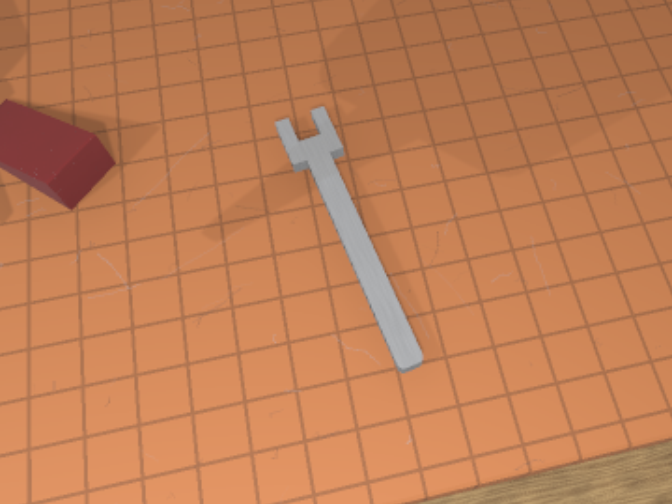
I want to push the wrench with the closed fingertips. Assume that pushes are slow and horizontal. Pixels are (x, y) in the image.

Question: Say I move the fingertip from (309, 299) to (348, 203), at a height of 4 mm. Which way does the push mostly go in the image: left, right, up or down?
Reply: up

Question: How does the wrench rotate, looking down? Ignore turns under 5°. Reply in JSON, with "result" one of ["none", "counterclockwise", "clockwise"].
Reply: {"result": "none"}
